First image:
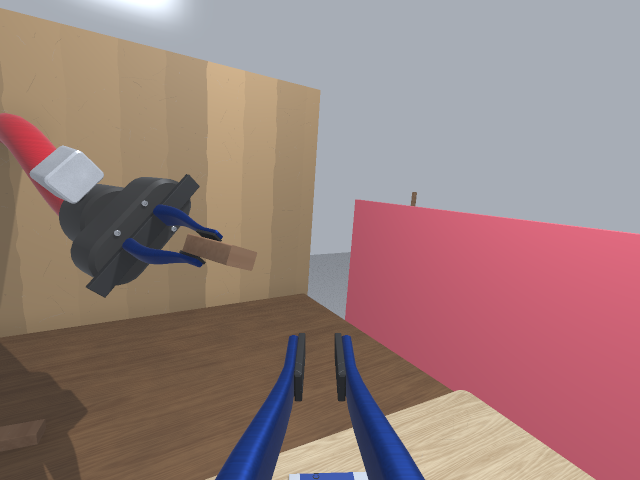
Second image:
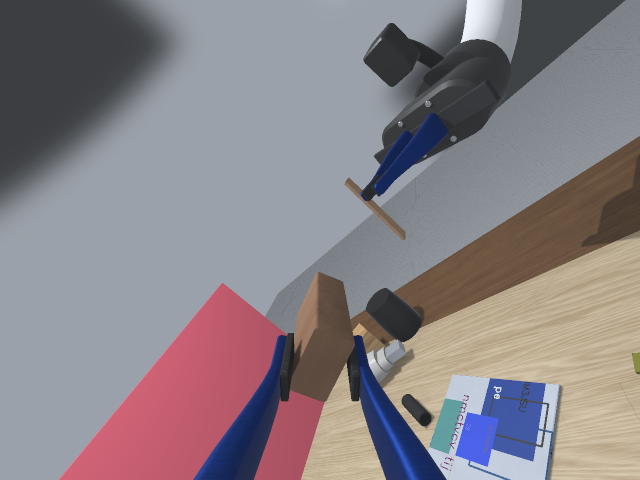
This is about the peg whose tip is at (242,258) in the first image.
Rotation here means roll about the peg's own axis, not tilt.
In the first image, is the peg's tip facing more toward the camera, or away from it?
Toward

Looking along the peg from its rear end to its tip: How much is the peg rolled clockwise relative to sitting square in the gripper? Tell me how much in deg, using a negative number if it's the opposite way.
+23

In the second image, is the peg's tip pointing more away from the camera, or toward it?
Away

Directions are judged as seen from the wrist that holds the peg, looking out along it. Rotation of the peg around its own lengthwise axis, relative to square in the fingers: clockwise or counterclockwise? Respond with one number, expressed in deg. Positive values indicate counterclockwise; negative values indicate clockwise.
-23

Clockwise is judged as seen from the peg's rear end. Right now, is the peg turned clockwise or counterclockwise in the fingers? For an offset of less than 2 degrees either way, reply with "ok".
Clockwise

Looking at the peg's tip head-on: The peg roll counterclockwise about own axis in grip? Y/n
Yes
